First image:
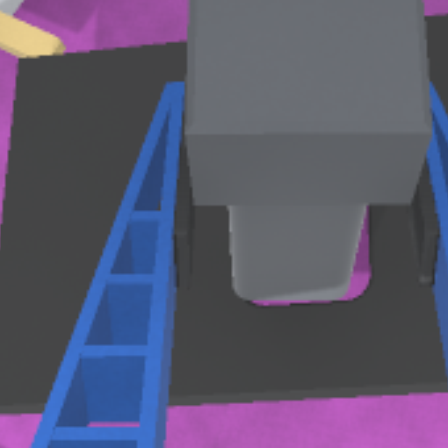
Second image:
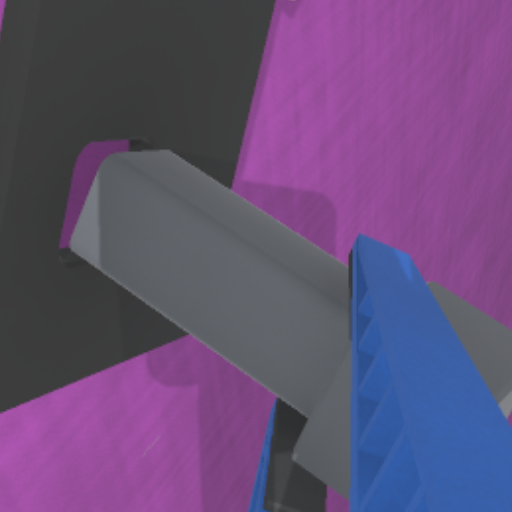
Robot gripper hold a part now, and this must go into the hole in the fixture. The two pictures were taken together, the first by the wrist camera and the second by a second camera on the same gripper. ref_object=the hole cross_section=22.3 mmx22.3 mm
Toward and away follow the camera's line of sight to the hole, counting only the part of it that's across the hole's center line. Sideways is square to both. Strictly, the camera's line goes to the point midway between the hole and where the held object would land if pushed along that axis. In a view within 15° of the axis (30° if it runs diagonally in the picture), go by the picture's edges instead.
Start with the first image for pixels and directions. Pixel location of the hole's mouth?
(303, 239)
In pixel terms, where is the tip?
(290, 244)
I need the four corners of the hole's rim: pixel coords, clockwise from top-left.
(241, 186), (365, 176), (370, 297), (240, 305)
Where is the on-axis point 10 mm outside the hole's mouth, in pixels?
(294, 217)
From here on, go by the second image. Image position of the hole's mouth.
(111, 200)
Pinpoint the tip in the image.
(122, 199)
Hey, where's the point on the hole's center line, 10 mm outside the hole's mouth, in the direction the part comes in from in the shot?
(156, 218)
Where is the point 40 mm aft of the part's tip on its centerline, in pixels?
(300, 319)
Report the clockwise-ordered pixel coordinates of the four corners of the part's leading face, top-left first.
(104, 153), (175, 149), (138, 239), (65, 253)
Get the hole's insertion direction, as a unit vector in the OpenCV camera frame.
[-0.90, -0.33, 0.28]
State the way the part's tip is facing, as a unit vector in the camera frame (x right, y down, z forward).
[-0.82, -0.51, 0.26]
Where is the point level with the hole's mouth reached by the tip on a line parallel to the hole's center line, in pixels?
(105, 192)
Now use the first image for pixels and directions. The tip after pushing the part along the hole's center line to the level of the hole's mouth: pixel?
(294, 252)
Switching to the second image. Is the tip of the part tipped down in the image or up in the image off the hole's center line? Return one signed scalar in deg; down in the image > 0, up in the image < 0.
-11
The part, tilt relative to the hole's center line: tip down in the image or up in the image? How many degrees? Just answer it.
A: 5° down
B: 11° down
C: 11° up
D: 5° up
C
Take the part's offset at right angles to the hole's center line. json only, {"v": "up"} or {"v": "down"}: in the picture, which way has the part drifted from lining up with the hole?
{"v": "up"}
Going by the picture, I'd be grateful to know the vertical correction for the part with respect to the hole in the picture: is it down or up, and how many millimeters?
Down, 0.9 mm
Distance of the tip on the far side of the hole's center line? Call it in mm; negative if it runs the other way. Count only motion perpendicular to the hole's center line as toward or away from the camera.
-2.7
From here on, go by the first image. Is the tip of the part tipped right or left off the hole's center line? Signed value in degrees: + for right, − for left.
-10
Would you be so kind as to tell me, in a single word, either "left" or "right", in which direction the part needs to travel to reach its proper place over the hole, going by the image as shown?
right
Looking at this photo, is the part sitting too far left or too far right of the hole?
It's sitting too far left.
